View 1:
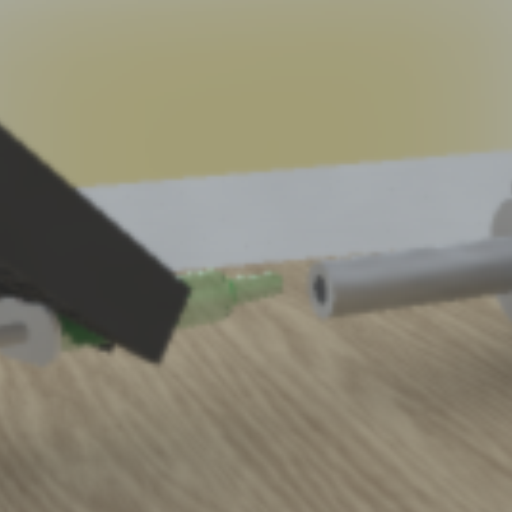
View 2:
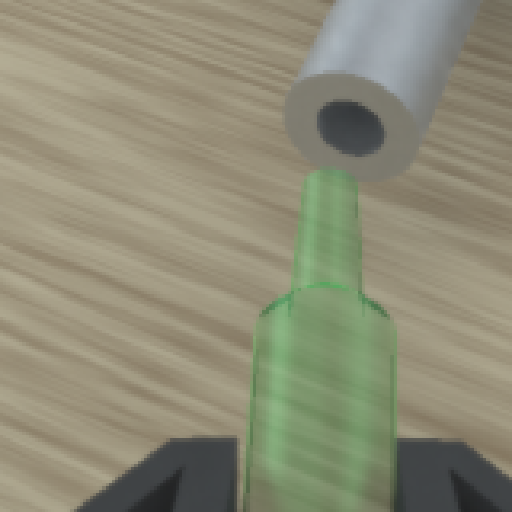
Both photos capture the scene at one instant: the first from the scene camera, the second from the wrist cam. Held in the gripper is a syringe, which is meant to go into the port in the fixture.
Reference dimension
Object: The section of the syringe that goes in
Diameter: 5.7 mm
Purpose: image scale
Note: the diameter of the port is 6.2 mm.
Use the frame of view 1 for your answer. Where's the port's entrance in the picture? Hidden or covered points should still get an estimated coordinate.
(320, 290)

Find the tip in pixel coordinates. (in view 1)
(276, 283)

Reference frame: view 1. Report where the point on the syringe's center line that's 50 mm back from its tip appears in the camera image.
(87, 319)

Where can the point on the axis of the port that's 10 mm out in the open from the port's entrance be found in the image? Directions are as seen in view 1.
(277, 296)

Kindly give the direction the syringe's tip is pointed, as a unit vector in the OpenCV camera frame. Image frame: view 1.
[0.81, -0.16, 0.56]

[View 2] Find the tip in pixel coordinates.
(330, 189)

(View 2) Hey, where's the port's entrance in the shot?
(350, 128)

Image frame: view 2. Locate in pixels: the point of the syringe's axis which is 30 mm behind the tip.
(320, 475)

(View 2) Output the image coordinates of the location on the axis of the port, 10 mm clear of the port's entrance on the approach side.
(315, 204)

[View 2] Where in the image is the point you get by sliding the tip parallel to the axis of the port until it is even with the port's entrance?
(368, 105)

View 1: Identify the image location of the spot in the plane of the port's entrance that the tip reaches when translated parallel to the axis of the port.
(323, 277)

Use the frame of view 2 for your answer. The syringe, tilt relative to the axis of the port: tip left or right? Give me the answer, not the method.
left

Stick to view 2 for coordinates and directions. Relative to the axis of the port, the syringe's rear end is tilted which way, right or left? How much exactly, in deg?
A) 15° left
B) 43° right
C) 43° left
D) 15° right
D

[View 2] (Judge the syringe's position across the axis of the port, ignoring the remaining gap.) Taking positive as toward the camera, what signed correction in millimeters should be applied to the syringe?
-3.4 mm

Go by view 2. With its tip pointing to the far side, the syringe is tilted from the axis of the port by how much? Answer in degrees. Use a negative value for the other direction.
6

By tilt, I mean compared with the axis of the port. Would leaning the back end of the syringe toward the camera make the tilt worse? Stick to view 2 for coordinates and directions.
Yes

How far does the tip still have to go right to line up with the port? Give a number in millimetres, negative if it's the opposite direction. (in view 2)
-0.6

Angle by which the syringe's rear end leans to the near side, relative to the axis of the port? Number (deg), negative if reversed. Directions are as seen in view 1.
16

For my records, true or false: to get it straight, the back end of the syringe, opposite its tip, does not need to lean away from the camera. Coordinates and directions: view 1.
False
